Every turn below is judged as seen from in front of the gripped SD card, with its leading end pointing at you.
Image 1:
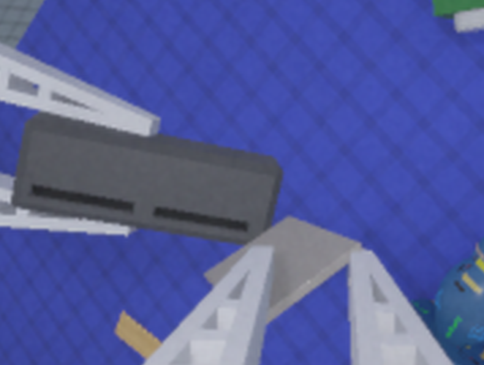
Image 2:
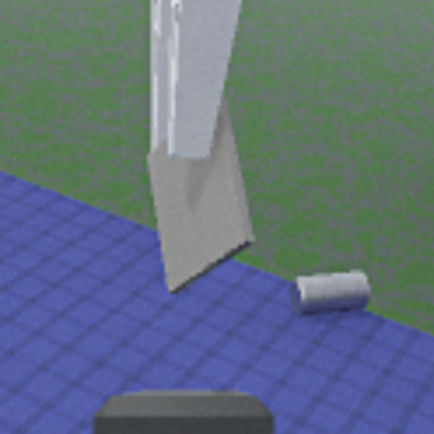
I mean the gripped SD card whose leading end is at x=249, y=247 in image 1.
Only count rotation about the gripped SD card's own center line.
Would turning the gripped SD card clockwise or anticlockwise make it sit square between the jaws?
Anticlockwise
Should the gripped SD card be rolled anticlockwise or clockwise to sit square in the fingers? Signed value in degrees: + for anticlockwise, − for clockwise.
29
